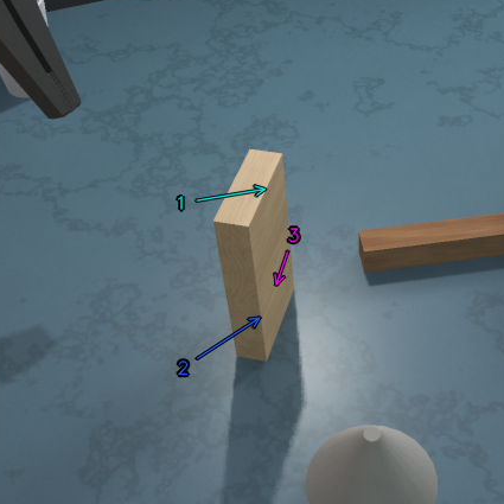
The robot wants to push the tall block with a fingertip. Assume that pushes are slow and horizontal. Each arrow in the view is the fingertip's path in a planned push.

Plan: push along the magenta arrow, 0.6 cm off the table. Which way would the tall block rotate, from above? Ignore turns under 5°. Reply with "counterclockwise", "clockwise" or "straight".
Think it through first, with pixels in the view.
The push goes from (287, 251) to (276, 284).
In the view, it goes mostly down.
The center of mass is at (258, 258). Projected to the push's height, it's at (265, 315).
The push's line passes through the center of mass.
Pushing down, through the center of mass, slides it with almost no turn.
Answer: straight
